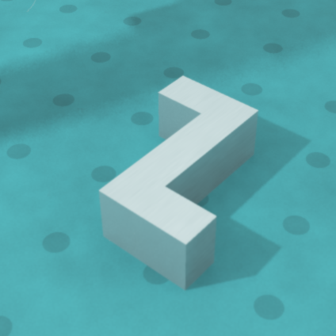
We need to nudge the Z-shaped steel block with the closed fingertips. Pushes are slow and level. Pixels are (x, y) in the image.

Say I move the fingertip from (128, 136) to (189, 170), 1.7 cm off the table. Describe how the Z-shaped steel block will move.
It slides along with almost no turn.
